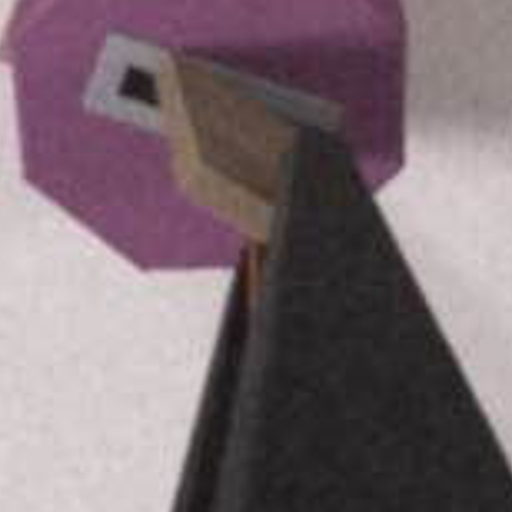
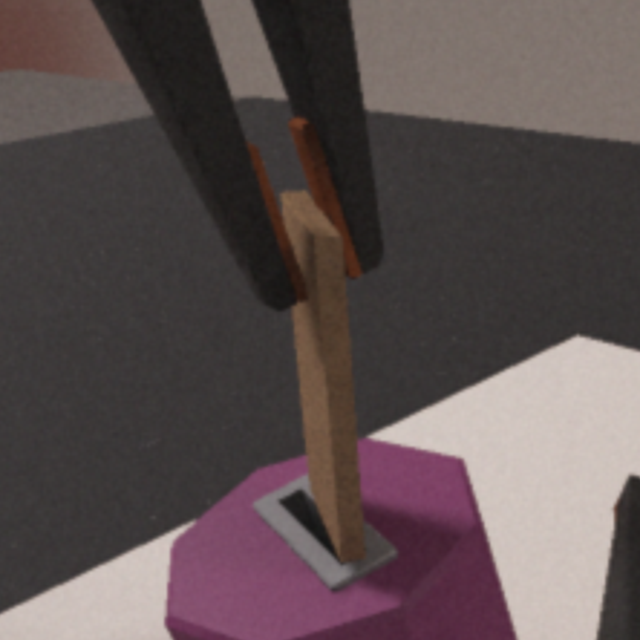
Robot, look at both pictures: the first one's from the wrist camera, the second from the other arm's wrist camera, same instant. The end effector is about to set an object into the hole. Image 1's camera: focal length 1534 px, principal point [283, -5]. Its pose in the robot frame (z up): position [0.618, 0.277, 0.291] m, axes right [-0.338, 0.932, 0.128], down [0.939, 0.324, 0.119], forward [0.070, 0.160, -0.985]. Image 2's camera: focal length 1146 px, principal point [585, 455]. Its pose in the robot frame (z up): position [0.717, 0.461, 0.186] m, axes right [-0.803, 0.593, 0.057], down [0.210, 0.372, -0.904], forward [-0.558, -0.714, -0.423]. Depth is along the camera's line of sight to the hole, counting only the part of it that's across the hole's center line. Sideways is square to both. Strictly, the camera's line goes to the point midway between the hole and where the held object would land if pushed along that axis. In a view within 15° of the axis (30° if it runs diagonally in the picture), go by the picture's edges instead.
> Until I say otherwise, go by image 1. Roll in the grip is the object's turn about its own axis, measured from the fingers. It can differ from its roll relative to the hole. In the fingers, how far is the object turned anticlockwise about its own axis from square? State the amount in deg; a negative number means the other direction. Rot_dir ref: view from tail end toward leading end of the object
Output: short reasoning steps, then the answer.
Across its leading end, its midline runs from [232, 121] to [248, 97]
Square in the fingers, that would run from [235, 123] to [245, 96]
So it's rolled about 14° clockwise
=> -14
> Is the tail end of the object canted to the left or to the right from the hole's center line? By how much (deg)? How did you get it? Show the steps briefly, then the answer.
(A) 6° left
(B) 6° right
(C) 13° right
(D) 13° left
Leading end at [240, 109]
30 mm back along its center line: [268, 176]
If it were straight, that would be at [240, 230]
The difference has a component of 26.0 px to the right
At about 8.96 px/mm, that's 26.0 / 8.96 = 2.9 mm
Its tail end leans asin(2.9 / 30) = 6° that way, so its leading end points to the left
=> B
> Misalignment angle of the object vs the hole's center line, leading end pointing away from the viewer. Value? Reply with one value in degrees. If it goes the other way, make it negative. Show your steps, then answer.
If it were straight, the object would be seen about 27° from end-on
It's seen about 15° from end-on
Its tail end leans 27 - 15 = 12° toward the viewer, so its leading end points away from the viewer
=> 12
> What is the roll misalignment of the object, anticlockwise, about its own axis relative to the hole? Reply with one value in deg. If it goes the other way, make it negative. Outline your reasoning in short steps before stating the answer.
Across its leading end, its midline runs from [232, 121] to [248, 97]
Matched to the hole, that would run from [235, 123] to [245, 96]
So it's rolled about 13° clockwise
=> -13
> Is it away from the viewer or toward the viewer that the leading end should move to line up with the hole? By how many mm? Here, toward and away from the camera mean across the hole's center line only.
0.6 mm away
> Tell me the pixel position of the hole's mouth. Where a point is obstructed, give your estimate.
[213, 109]
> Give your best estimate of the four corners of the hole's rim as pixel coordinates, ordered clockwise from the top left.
[127, 64], [309, 124], [296, 154], [115, 94]
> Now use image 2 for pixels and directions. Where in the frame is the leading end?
[336, 523]
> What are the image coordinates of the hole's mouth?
[320, 525]
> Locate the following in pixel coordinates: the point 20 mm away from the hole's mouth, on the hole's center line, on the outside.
[280, 424]
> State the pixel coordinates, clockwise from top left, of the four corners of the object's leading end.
[310, 490], [332, 486], [366, 559], [341, 564]
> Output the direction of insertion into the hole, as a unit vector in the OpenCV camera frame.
[0.18, 0.81, 0.57]
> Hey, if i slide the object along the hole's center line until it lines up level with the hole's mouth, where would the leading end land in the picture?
[338, 527]
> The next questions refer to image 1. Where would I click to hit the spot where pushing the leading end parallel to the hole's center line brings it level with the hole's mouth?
[240, 106]
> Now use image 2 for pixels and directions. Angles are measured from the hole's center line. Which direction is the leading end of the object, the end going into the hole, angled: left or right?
left
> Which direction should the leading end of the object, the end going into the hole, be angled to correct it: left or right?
right
